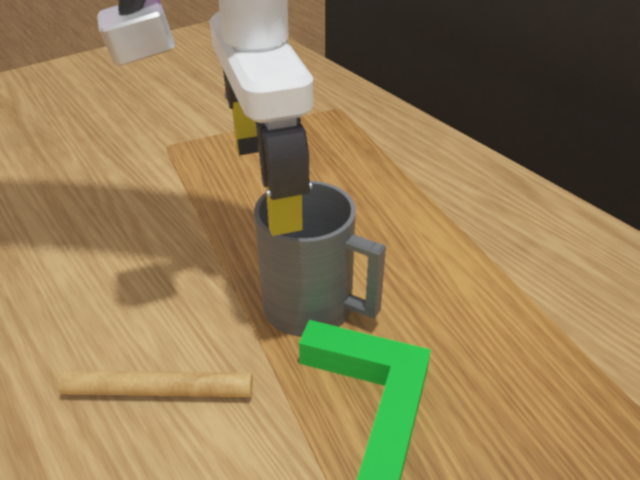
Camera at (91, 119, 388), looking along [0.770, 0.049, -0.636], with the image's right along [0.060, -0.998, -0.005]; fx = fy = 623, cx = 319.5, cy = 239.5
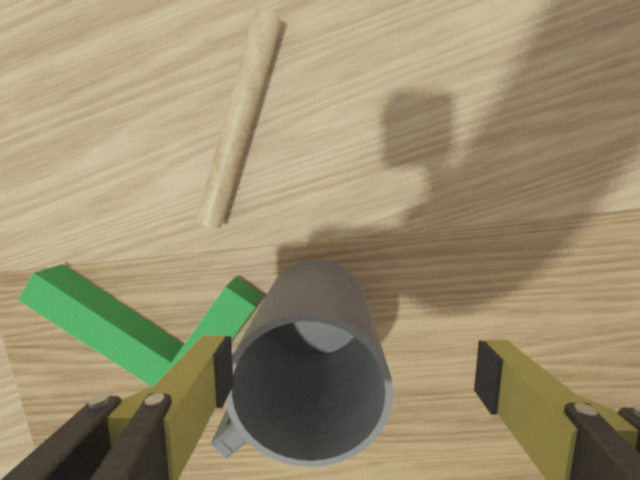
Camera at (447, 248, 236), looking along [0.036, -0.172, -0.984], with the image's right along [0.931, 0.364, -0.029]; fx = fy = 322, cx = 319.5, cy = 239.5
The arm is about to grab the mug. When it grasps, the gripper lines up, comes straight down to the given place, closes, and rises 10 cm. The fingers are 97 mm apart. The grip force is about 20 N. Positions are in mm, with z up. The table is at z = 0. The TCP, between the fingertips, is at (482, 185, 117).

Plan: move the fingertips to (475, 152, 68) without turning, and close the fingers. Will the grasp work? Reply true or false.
true
